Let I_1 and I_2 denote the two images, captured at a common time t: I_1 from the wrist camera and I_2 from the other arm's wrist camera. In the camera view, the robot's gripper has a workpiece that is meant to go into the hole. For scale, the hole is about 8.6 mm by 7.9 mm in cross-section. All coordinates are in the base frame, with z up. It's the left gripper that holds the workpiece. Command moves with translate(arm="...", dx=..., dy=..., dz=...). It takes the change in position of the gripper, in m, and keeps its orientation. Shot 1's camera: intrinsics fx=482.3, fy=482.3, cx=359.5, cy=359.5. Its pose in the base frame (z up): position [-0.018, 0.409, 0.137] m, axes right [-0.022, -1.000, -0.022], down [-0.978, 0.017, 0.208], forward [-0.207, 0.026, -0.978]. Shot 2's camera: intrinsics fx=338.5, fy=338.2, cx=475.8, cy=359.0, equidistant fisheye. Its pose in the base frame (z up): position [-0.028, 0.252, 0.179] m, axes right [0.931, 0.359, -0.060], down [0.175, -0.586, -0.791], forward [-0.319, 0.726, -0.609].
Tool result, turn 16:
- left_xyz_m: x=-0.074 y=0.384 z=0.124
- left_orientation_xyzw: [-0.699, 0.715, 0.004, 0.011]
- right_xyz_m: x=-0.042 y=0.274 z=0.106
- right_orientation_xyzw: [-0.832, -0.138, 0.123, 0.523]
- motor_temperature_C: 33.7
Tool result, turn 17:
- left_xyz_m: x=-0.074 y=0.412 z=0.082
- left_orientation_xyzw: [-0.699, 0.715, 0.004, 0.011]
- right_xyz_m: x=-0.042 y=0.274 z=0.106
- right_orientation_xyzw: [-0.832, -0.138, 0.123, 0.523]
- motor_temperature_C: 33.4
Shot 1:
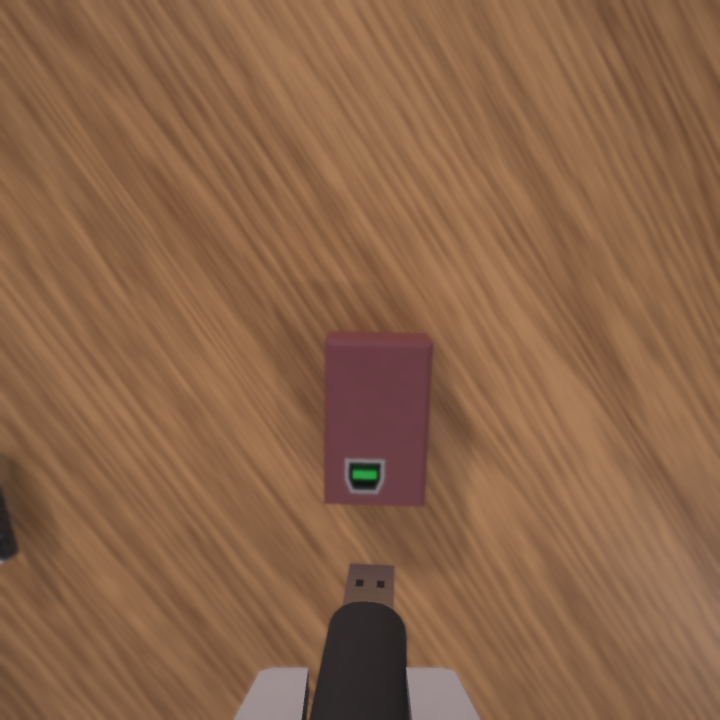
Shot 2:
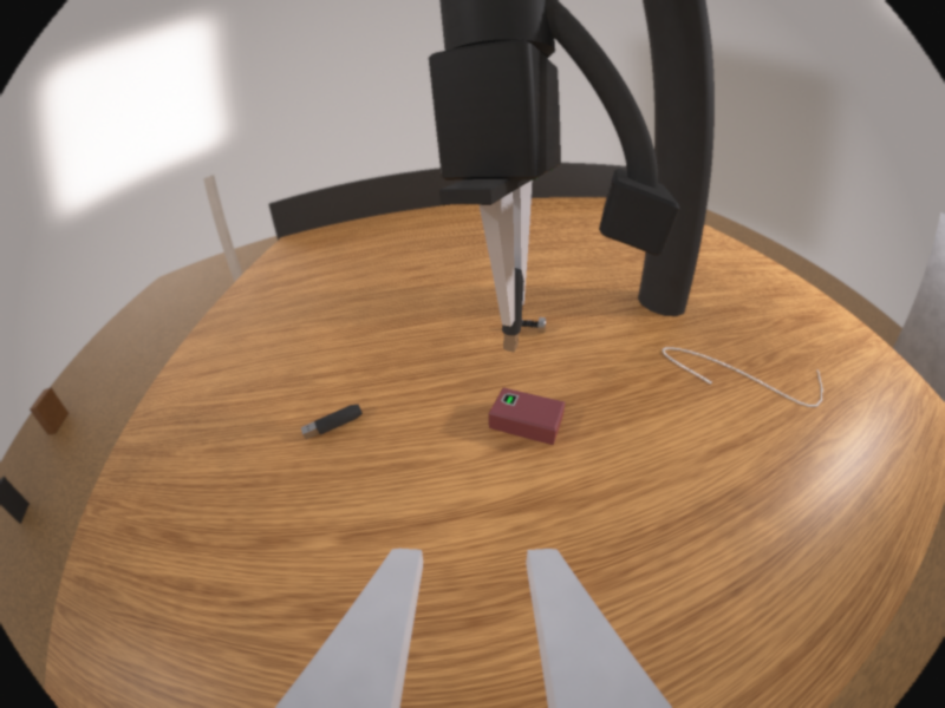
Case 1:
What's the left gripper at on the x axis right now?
-0.074 m

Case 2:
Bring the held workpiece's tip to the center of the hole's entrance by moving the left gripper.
translate(arm="left", dx=-0.001, dy=0.002, dz=-0.045)

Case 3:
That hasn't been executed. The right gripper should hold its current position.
translate(arm="right", dx=0.000, dy=0.000, dz=0.000)
